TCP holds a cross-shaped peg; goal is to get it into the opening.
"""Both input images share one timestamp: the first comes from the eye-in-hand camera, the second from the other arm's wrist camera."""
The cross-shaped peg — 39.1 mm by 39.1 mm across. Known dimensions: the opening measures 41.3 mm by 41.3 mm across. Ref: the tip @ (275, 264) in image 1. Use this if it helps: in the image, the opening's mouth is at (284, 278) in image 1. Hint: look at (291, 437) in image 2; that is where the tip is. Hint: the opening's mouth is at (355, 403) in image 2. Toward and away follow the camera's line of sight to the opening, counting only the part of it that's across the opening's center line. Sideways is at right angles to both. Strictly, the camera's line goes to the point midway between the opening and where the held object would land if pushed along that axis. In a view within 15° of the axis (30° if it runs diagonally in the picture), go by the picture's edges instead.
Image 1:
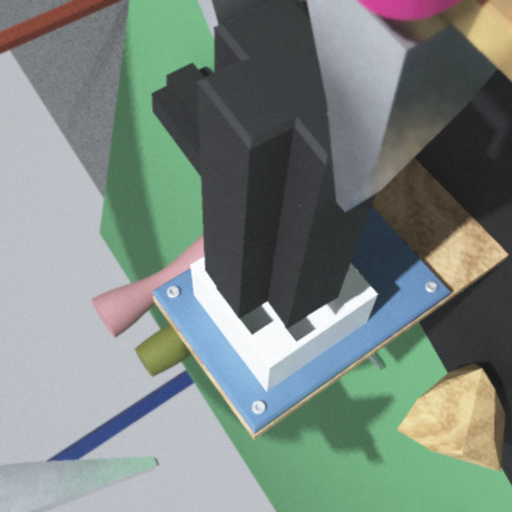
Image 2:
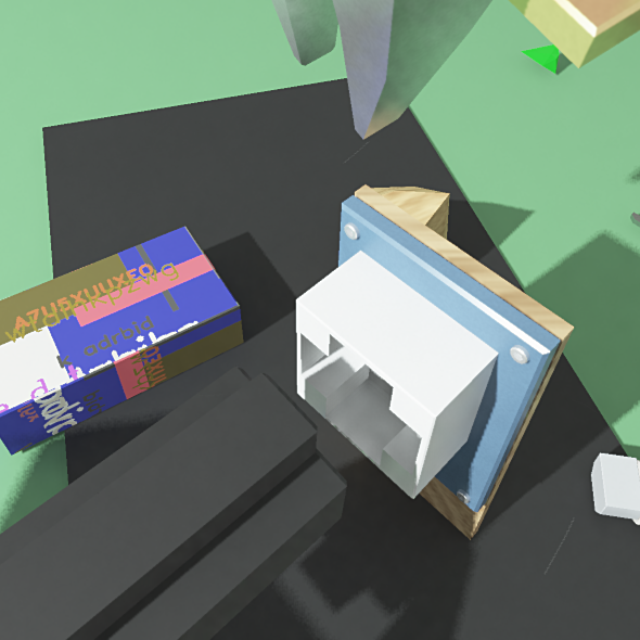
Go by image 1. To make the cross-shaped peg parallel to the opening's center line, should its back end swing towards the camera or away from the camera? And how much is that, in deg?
away, 2°
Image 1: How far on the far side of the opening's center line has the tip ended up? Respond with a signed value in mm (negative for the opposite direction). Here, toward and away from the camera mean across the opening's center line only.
-6
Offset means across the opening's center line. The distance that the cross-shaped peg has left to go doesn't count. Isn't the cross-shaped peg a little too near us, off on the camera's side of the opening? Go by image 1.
Yes
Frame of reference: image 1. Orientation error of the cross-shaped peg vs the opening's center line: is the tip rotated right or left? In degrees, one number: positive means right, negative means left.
-2
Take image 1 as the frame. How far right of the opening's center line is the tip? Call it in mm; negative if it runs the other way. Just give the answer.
-3
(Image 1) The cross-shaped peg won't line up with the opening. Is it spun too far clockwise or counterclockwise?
It's spun 2° too far clockwise.
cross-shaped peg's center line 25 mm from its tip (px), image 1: (281, 225)
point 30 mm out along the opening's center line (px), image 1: (289, 233)
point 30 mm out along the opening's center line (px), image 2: (269, 483)
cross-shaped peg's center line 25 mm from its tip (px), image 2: (205, 507)
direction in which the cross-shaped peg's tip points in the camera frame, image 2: [0.73, -0.47, 0.49]
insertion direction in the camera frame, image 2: [0.70, -0.50, 0.51]
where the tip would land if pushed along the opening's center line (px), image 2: (350, 384)
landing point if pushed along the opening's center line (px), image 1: (272, 293)
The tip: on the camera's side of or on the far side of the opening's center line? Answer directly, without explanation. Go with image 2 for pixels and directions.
camera's side
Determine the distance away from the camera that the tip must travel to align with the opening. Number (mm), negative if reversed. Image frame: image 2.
5
